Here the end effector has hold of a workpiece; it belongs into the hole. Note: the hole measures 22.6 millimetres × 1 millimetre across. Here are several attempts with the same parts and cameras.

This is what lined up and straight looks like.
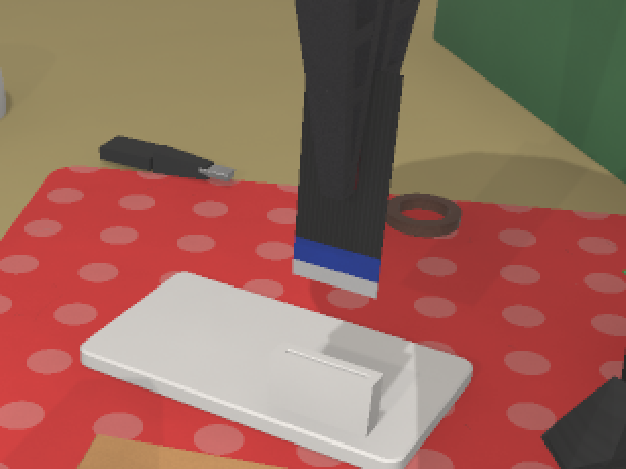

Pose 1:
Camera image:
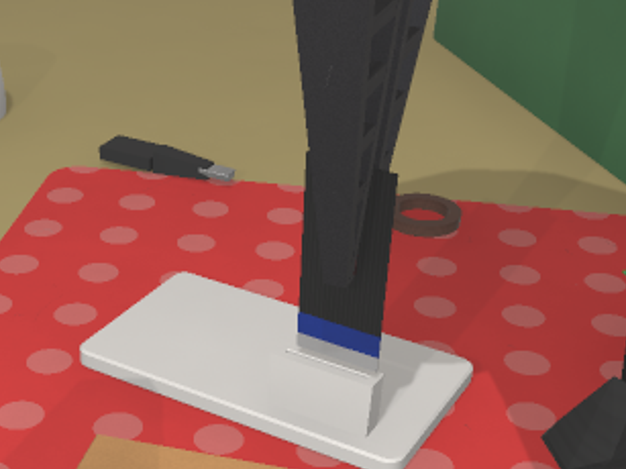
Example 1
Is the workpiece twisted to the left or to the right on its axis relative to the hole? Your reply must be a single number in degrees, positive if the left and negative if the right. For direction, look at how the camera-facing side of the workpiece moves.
0.7

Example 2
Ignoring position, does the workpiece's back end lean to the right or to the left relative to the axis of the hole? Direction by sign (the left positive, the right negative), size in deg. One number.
1.1

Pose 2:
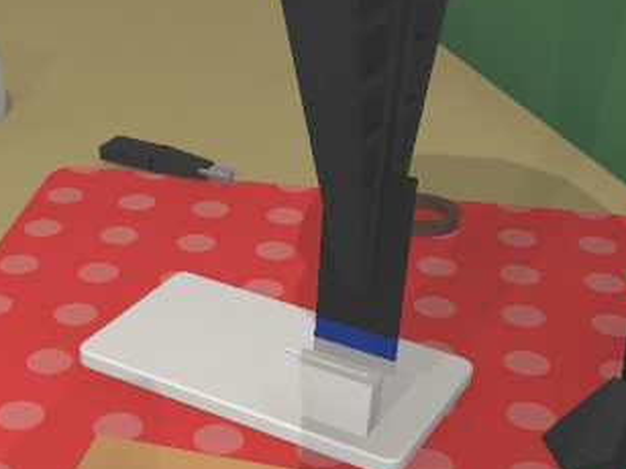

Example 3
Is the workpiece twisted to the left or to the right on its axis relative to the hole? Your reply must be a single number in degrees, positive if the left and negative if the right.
0.0

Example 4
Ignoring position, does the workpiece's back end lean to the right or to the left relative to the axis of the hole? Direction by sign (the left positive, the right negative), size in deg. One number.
0.8

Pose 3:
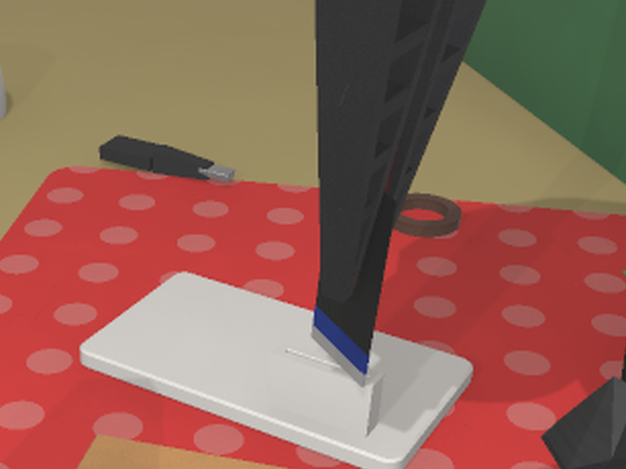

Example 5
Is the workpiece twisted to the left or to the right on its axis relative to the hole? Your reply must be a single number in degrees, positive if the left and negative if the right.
27.9

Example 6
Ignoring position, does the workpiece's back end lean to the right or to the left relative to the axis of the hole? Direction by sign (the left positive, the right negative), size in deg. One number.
-2.3
